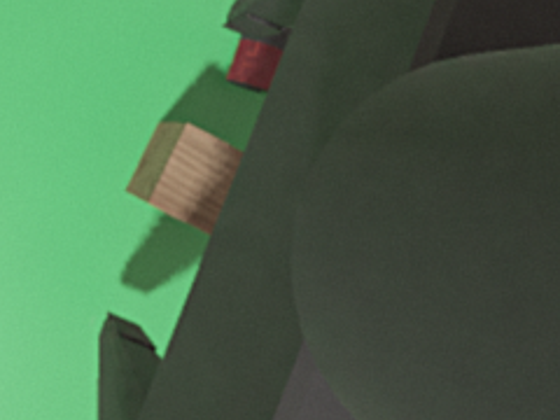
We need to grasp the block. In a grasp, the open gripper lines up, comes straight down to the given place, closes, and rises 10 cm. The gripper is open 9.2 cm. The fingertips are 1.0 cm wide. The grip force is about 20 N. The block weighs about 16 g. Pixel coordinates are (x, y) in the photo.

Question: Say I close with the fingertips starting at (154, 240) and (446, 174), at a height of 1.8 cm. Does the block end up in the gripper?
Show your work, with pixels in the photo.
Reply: Way in: clear.
The fingers overlap it by 2.1 cm from their tips.
They only catch its edge, so the first finger pushes it aside.
Answer: No
